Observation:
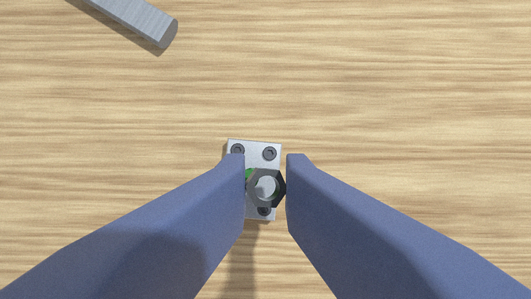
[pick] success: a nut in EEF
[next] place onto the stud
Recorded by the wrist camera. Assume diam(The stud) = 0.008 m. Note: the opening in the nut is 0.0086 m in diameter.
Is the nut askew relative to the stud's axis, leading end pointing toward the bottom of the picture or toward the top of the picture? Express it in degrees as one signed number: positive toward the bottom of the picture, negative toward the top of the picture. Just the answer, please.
-2.5

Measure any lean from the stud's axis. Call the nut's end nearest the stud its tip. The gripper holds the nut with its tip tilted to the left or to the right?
The tip is tilted to the left.

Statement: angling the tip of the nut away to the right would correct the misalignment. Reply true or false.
true

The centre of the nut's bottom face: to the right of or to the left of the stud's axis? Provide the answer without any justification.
right

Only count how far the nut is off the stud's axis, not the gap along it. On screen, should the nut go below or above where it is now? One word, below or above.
above
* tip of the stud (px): [248, 179]
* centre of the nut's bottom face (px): [263, 186]
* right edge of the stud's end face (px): [258, 179]
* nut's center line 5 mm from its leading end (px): [266, 187]
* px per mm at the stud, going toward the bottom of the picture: 2.6
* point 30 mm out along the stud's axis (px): [243, 184]
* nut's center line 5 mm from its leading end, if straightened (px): [263, 187]
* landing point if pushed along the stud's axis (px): [263, 183]
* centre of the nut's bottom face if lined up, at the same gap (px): [246, 180]
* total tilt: 10.7 degrees
